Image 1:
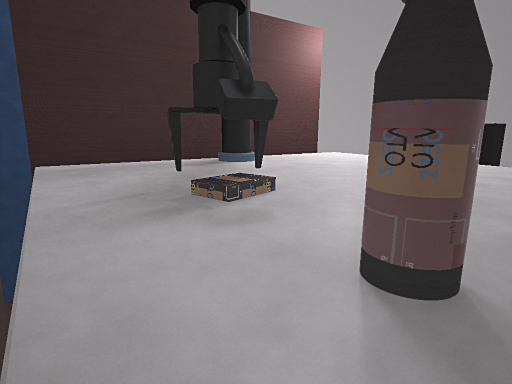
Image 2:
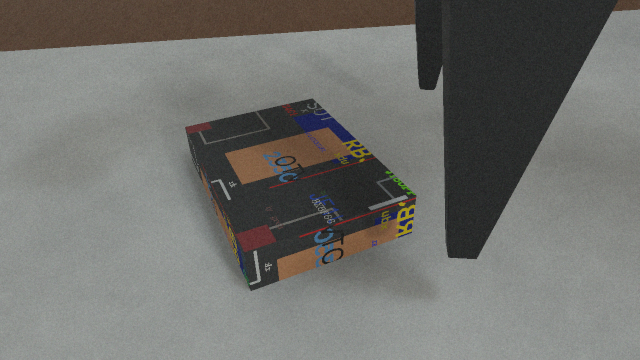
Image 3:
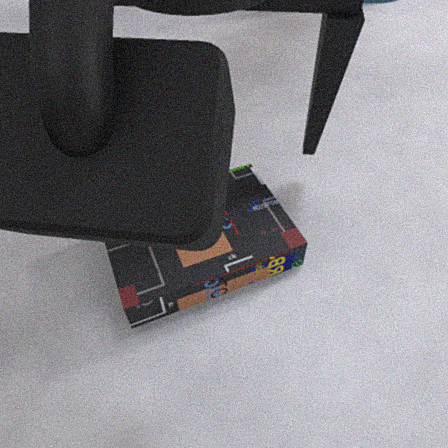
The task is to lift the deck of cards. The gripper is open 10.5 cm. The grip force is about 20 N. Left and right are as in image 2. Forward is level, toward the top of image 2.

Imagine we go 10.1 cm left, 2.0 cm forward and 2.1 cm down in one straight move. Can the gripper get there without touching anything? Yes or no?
No
